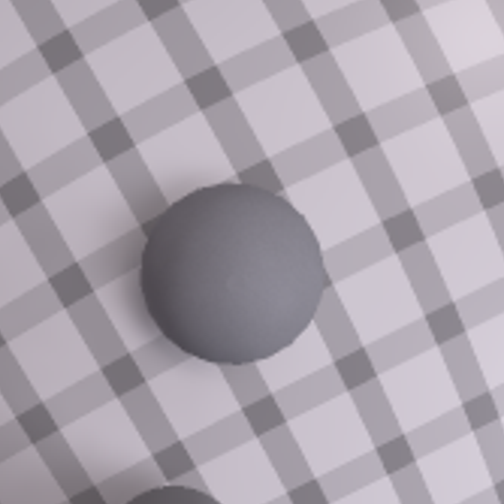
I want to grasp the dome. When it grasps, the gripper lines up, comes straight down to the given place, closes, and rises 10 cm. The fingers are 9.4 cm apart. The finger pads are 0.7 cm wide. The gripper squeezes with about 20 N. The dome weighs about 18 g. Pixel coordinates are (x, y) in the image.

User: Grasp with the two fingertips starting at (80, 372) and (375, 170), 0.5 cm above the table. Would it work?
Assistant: Yes
